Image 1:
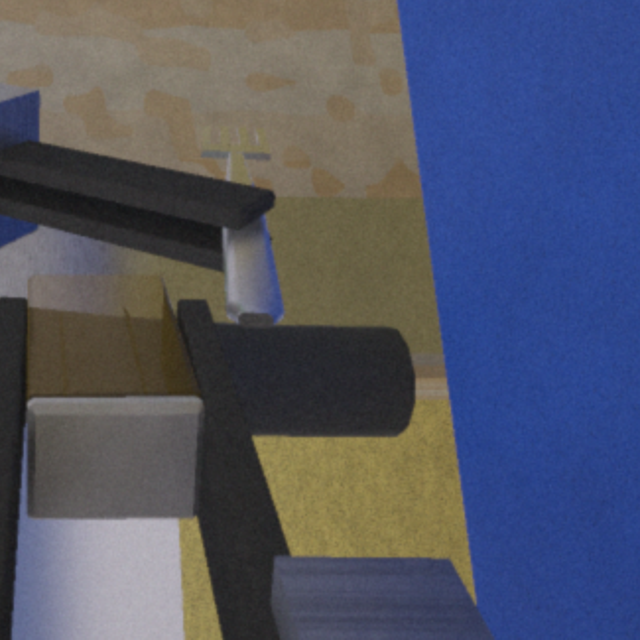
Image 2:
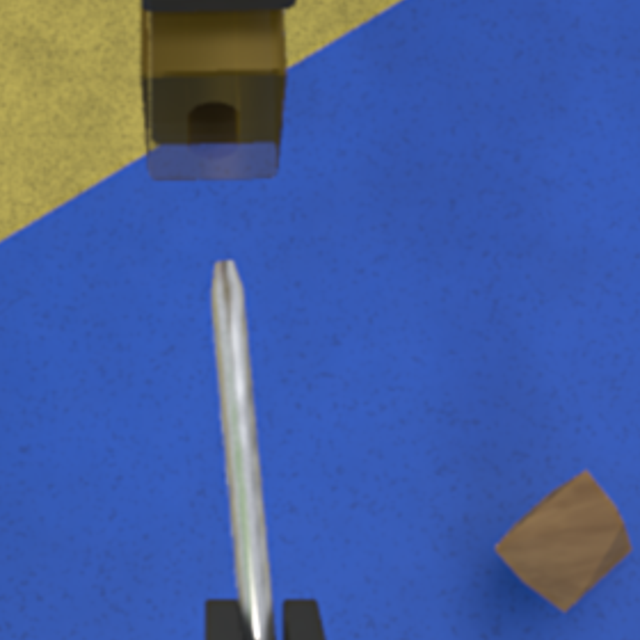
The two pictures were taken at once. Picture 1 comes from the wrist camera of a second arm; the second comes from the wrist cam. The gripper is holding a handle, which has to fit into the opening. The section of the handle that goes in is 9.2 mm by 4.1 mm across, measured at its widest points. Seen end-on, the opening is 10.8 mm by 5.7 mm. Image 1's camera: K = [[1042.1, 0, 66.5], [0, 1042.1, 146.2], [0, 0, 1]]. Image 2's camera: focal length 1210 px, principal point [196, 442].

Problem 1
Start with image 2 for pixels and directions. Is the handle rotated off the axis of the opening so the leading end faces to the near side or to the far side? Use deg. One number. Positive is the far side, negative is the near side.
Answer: -10

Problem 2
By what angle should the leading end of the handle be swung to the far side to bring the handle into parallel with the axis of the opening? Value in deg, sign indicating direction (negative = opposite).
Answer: 10

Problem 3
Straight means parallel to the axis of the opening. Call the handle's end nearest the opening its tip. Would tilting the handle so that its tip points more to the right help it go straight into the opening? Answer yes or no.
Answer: yes

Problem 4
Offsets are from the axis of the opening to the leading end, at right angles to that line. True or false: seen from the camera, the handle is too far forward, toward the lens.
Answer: False

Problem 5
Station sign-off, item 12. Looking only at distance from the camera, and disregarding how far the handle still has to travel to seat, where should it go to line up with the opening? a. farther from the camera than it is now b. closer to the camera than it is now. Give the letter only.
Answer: b

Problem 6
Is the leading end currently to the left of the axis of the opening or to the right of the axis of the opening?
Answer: Right
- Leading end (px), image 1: [256, 320]
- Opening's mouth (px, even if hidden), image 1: [94, 321]
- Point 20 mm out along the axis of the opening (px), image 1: [87, 270]
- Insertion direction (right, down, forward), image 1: [0.04, 0.26, -0.96]
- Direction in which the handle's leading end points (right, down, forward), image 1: [-0.13, 0.20, -0.97]
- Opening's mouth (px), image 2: [213, 131]
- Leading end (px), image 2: [224, 267]
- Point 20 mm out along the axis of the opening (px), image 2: [218, 293]
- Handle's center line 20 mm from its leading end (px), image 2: [238, 418]
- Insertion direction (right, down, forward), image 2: [-0.02, -0.94, 0.34]
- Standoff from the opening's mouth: 3.4 mm
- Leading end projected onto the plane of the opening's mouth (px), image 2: [223, 244]
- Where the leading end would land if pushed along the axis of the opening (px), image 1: [260, 329]

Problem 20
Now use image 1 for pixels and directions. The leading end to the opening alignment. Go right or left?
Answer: Left
